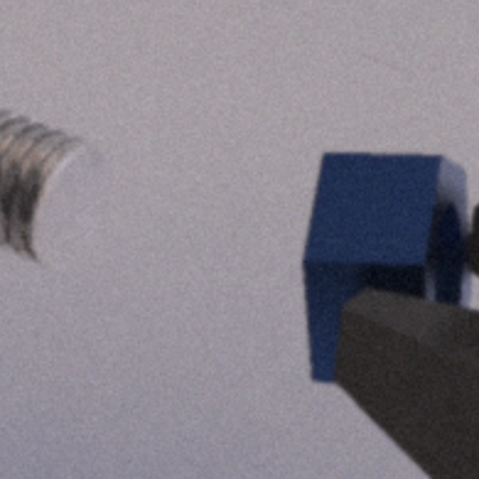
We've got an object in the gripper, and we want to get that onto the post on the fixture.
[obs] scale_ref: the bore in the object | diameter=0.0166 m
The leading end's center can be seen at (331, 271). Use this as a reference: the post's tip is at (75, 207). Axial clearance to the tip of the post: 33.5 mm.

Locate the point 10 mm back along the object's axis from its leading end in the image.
(417, 274)
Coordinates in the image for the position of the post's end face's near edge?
(47, 196)
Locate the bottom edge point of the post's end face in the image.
(52, 264)
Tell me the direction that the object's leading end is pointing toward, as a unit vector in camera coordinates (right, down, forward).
[-0.98, -0.02, 0.22]
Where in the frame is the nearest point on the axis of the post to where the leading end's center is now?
(318, 303)
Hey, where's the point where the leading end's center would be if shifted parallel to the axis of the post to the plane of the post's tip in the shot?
(87, 177)
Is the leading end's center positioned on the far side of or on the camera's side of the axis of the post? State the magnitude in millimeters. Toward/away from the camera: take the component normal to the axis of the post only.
0.0 mm
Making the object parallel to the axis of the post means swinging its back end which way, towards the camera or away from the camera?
towards
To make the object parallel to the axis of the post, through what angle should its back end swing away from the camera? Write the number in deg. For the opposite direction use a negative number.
-10
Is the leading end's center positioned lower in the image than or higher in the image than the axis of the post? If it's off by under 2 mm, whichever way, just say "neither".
higher
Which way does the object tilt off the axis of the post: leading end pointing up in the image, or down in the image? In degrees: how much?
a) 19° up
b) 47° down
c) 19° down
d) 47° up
c
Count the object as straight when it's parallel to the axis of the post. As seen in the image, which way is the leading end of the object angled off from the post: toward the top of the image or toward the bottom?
bottom
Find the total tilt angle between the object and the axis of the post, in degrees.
21°
